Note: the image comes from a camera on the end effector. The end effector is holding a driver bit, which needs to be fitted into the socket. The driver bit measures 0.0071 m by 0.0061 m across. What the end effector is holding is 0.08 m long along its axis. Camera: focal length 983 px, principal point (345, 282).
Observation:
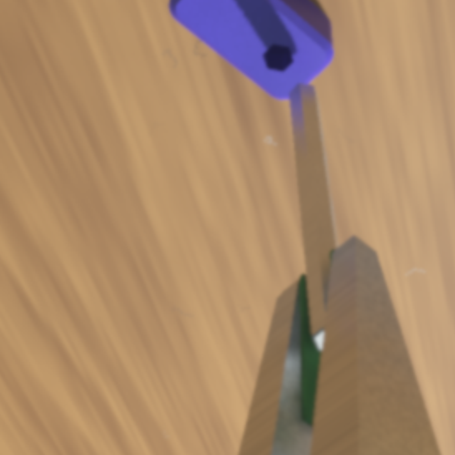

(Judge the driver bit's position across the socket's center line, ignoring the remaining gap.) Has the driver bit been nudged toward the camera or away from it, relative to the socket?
Away from it

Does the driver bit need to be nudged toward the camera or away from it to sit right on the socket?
Toward it

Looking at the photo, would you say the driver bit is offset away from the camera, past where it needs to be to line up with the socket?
Yes

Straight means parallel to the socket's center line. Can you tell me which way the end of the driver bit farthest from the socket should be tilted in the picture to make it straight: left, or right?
Left

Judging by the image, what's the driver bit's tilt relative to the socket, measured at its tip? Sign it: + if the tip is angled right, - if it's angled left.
-3°

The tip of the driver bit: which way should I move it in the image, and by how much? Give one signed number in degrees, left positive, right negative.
-3°

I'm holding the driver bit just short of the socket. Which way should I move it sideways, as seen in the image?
Left.

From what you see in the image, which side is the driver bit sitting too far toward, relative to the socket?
The right

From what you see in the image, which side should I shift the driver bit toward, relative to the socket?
The left
